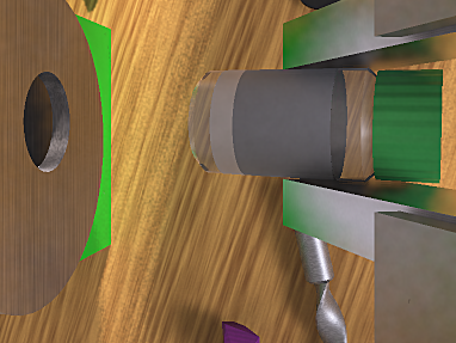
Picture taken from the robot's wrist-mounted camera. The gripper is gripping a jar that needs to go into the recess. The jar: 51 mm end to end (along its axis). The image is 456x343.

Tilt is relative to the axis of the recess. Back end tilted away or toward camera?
toward
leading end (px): [204, 121]
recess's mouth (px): [48, 121]
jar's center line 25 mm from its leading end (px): [310, 123]
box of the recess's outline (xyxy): [23, 71, 69, 171]
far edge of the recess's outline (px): [69, 121]
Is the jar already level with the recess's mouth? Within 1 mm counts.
no
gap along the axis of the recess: 41.6 mm
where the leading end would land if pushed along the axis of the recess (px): [47, 121]
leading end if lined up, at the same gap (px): [204, 121]
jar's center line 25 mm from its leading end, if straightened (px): [312, 121]
